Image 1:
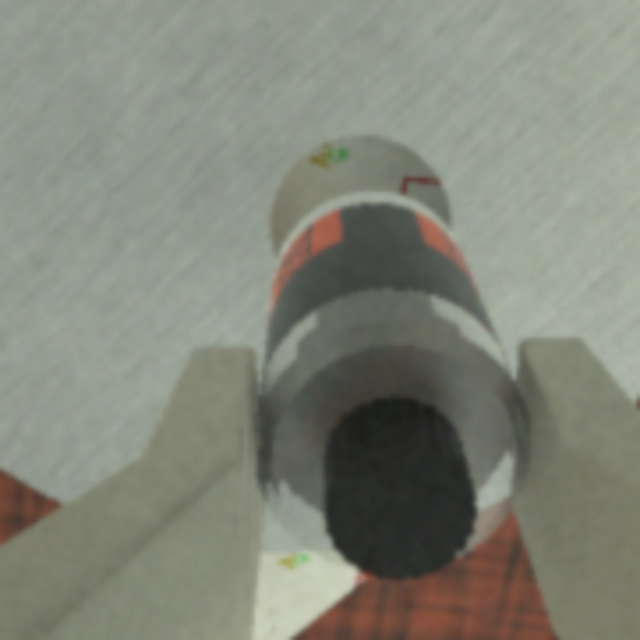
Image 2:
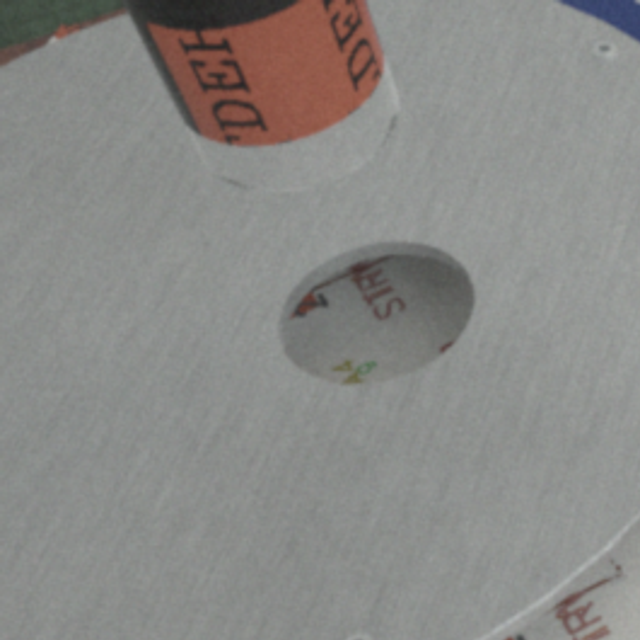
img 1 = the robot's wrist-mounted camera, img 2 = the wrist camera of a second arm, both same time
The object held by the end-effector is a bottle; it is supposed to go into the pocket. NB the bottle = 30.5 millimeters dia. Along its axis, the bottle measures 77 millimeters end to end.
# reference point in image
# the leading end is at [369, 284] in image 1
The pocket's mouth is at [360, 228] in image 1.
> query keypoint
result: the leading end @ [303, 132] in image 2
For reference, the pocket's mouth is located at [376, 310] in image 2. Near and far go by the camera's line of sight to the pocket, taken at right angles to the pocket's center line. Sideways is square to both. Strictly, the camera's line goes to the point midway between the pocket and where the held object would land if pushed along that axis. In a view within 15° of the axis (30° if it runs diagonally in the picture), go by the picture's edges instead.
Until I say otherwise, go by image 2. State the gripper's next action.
It's lined up and straight, so push it straight in.
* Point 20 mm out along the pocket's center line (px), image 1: [364, 257]
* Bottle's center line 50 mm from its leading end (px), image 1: [386, 406]
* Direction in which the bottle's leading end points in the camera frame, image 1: [0.00, -0.45, 0.90]
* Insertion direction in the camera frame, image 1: [-0.01, -0.45, 0.89]
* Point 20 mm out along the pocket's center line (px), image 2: [339, 221]
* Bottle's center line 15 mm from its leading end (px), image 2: [267, 46]
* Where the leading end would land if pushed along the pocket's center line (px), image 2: [376, 308]
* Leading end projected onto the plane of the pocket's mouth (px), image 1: [361, 227]
